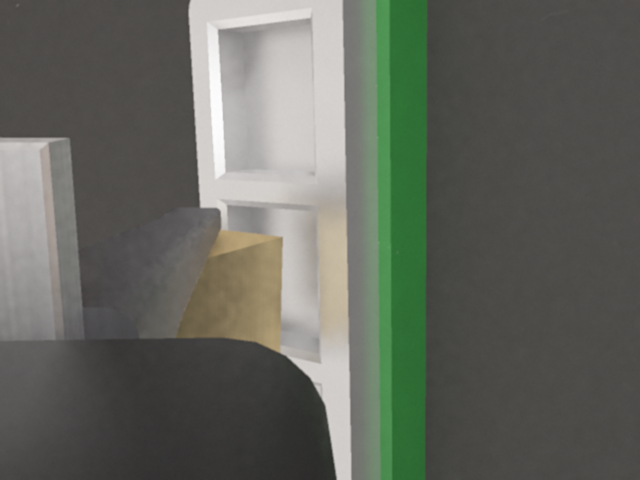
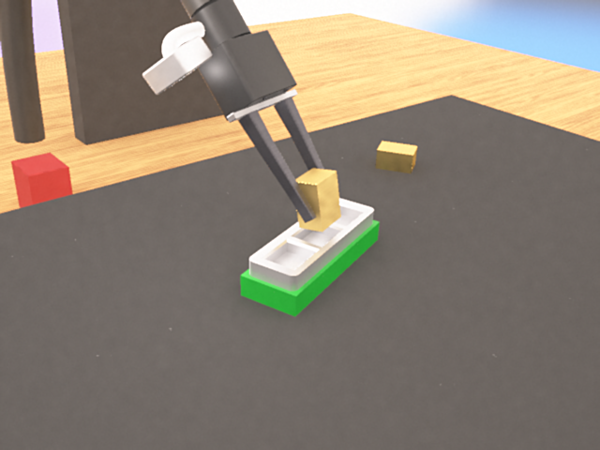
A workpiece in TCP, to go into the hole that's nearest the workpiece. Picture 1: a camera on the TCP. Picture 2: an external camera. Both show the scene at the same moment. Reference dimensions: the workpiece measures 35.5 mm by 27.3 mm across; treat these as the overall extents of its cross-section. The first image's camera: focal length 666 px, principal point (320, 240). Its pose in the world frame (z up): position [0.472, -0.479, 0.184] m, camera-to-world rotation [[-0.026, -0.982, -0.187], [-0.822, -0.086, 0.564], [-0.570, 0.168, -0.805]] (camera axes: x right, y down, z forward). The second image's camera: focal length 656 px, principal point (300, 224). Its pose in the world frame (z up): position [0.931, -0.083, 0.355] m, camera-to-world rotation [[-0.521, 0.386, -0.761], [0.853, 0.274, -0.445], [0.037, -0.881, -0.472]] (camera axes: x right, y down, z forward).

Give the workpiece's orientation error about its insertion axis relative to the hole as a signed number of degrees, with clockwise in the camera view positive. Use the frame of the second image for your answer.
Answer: 2.4°

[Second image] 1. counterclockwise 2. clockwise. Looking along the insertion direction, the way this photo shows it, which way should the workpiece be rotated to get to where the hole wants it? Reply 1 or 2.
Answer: 1

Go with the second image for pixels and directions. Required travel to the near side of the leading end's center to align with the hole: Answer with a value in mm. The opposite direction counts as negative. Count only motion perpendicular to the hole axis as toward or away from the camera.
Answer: 1.2

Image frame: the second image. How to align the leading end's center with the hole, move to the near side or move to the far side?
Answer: near side

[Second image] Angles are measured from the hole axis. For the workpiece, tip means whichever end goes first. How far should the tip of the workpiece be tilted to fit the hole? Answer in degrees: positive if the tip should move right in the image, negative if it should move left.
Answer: -9.3°

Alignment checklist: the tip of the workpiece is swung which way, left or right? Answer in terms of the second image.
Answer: right

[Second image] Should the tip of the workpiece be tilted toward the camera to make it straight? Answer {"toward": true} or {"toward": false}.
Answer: {"toward": false}

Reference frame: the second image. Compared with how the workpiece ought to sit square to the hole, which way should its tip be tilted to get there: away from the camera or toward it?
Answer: Away from the camera
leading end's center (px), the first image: (238, 294)
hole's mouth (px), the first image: (267, 278)
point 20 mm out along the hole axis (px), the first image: (219, 294)
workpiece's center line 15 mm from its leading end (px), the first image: (207, 306)
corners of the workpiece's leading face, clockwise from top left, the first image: (198, 226), (283, 236), (280, 363), (198, 346)
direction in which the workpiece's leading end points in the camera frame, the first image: [0.43, -0.14, 0.89]
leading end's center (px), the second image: (320, 222)
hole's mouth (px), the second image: (317, 232)
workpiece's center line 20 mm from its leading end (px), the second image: (318, 204)
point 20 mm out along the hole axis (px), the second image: (318, 214)
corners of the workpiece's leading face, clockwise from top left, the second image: (299, 227), (318, 213), (341, 217), (322, 232)
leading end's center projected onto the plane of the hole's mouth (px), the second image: (319, 232)
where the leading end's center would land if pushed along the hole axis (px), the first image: (263, 285)

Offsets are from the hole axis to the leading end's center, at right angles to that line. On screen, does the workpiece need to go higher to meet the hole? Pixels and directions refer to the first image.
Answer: Yes

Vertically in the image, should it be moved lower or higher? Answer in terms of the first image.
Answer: Higher
